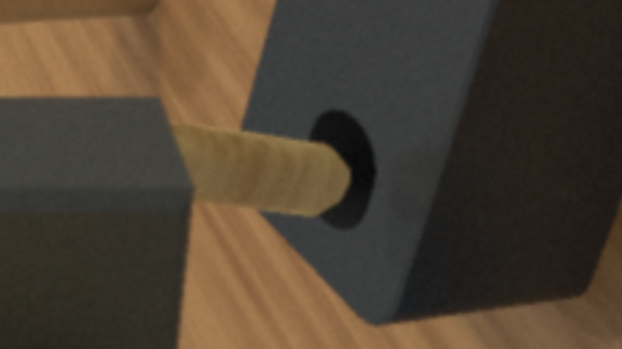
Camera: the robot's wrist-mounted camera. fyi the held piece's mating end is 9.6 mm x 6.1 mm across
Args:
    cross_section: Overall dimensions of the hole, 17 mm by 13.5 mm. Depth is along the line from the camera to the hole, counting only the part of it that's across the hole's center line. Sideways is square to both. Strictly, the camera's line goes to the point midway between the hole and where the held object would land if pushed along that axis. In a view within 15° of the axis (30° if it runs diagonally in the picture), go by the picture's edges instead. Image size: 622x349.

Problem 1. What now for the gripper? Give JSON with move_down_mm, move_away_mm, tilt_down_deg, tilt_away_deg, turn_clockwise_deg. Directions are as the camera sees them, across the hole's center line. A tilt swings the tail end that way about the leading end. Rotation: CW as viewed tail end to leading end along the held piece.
{"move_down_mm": -1.7, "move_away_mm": 9.8, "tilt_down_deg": 8, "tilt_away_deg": 14, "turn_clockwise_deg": 0}
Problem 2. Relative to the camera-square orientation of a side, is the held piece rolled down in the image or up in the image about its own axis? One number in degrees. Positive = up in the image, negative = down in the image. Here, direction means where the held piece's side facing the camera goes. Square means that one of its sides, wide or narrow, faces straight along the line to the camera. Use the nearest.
-29
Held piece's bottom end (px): (334, 182)
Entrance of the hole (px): (338, 169)
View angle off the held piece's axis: 37°
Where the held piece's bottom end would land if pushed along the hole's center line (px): (389, 177)
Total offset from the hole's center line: 9.9 mm
